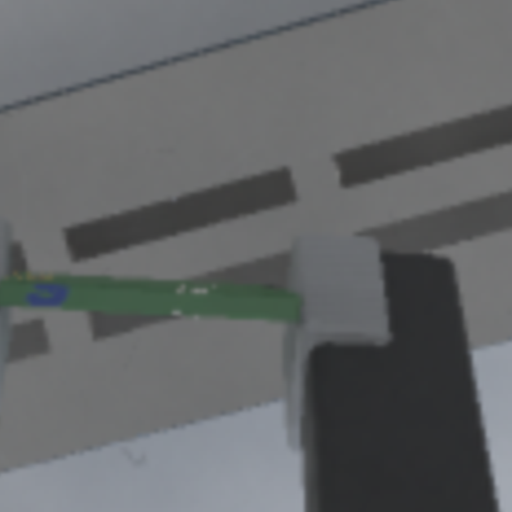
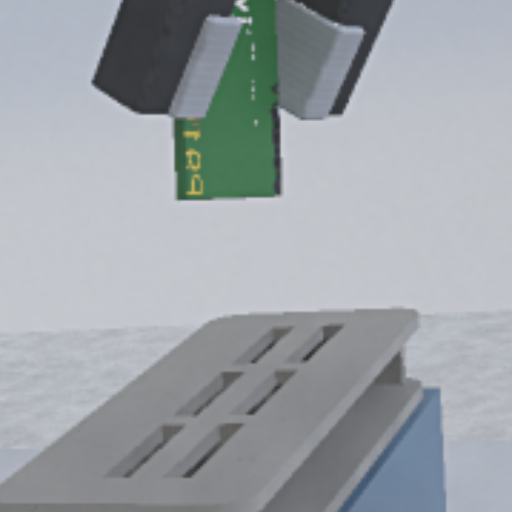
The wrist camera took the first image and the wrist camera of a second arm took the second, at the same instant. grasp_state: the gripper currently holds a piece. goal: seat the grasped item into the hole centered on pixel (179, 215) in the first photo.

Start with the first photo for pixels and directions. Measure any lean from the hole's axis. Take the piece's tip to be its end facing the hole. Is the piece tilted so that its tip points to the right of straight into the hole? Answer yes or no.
no

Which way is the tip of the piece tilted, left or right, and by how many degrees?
Left, 9.5 degrees

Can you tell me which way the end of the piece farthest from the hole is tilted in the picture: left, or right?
Right

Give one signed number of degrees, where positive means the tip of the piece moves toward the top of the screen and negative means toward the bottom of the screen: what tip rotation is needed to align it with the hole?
3.0

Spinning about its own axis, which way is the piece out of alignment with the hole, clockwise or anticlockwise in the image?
It's out clockwise.

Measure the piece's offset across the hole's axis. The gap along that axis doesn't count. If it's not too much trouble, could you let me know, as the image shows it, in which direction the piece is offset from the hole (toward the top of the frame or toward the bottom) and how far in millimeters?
Toward the bottom of the frame, 6 mm

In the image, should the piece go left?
Yes
